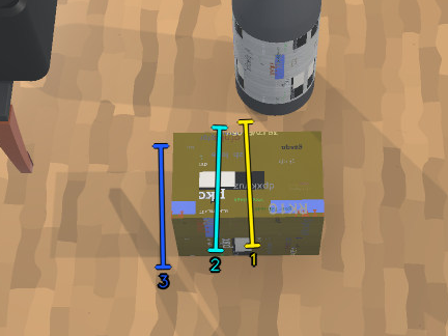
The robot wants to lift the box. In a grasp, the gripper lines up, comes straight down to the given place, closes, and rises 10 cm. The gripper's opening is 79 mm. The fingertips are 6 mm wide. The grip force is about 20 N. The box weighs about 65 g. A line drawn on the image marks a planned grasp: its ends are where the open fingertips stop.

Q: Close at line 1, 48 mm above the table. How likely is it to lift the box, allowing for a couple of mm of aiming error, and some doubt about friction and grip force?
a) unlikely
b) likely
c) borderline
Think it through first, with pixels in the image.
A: Open fingertips: (245, 121) and (252, 245)
Way in: clear.
The fingers overlap it by 9 mm from their tips.
Width at the pads: 53 mm
Once gripped, the pads press on it head-on.
Weight: about 65 g
Center of mass: (248, 195), 2 mm horizontally from the middle of where it's gripped
The pads can hold that.
Answer: b
